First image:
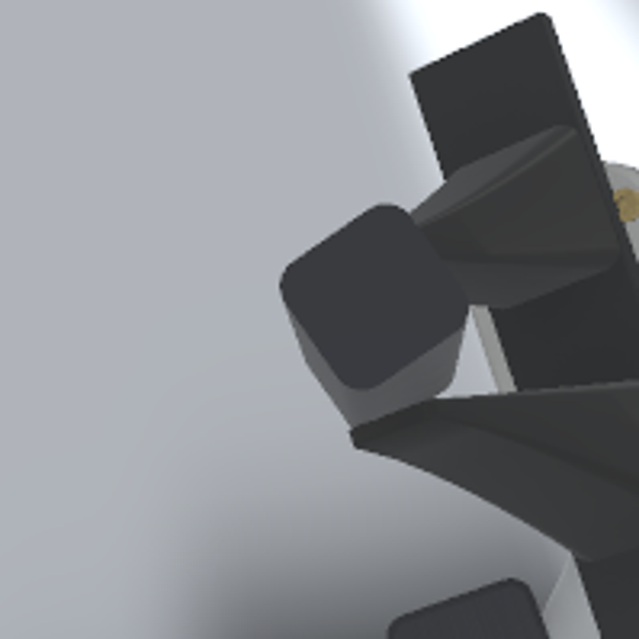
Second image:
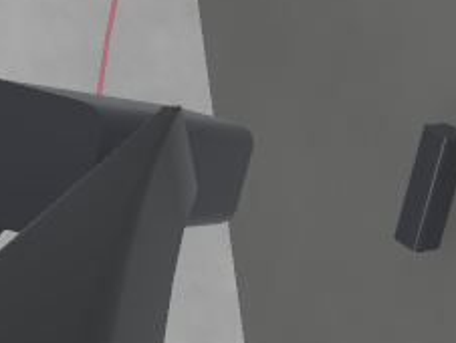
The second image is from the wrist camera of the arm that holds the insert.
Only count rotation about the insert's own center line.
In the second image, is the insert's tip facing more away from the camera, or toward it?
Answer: Away
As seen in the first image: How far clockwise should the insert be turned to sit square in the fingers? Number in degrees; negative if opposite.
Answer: 16.7
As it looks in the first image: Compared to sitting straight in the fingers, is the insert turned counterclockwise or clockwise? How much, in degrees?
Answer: 16.7 degrees counterclockwise
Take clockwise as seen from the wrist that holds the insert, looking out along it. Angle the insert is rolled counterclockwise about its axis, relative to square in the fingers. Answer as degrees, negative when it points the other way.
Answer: -16.7
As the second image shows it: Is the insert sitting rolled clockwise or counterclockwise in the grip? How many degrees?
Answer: 16.7 degrees clockwise
